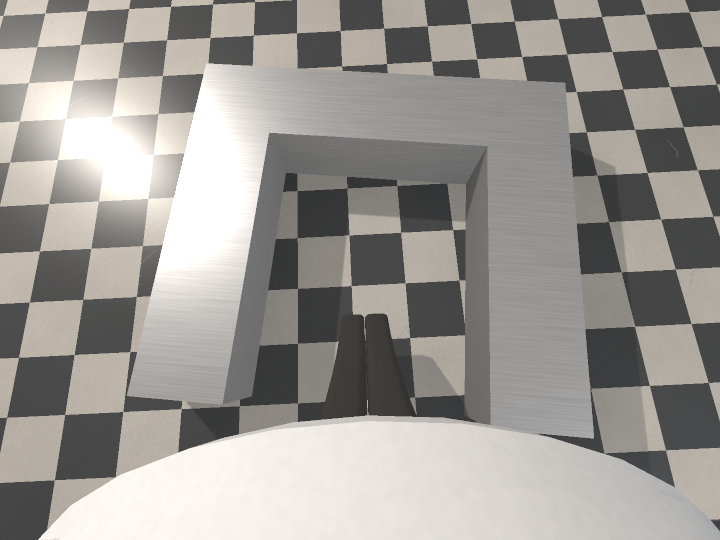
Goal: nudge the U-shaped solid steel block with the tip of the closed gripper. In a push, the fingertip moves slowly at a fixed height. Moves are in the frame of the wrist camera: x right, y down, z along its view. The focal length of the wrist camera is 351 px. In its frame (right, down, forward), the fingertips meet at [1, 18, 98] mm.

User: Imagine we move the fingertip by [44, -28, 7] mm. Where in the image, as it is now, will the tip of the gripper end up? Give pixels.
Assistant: [510, 234]

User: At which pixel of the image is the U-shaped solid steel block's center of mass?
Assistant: [372, 208]

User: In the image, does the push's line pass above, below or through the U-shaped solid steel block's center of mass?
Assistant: Below it

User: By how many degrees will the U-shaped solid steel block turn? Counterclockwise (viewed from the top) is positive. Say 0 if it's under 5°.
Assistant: 16
